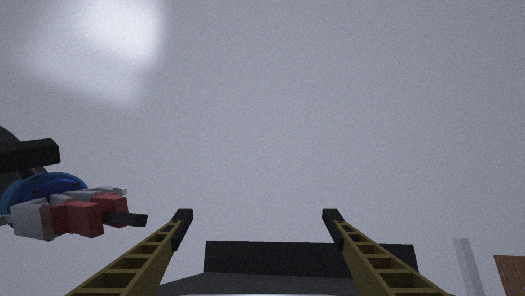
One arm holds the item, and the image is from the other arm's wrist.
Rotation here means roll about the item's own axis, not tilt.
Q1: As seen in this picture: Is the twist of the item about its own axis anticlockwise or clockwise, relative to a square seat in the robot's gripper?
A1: Clockwise
